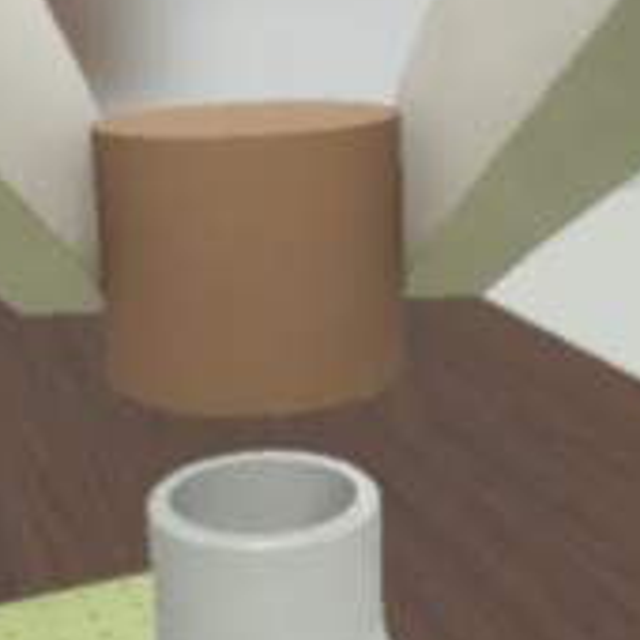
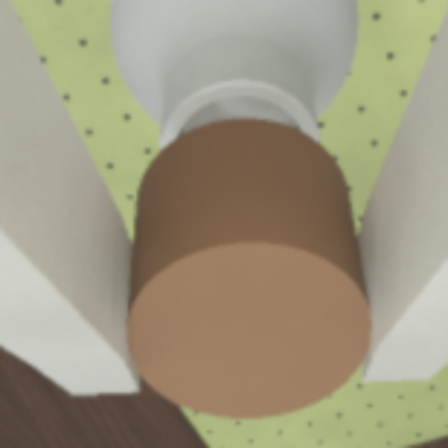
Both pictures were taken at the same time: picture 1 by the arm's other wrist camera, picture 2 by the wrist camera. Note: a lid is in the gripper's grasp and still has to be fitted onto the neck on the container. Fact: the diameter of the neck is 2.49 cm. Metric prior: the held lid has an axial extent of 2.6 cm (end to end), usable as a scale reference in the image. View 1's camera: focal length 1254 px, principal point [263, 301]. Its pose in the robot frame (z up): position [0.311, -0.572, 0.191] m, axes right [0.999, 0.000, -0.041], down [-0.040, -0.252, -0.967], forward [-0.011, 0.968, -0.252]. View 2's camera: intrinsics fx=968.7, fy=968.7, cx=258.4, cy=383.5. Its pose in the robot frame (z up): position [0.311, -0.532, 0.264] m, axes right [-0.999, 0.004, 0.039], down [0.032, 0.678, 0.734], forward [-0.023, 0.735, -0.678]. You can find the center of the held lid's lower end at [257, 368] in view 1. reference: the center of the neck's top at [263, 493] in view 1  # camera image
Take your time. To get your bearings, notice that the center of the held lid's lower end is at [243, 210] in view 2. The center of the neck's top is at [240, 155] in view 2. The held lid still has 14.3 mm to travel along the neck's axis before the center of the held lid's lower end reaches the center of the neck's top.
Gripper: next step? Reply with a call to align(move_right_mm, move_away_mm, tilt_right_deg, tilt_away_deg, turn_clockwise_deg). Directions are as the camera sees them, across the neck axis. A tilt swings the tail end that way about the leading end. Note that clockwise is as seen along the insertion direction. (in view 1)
align(0.0, 0.2, 0, 0, 0)
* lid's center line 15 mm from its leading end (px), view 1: [250, 227]
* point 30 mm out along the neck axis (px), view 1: [250, 220]
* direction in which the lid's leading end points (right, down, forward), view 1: [0.04, 0.97, 0.25]
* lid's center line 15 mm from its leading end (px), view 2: [246, 279]
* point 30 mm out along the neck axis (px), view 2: [246, 284]
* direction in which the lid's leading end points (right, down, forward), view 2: [-0.04, -0.73, 0.68]
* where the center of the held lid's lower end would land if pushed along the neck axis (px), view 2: [240, 154]
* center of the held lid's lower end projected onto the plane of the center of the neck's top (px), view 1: [263, 494]
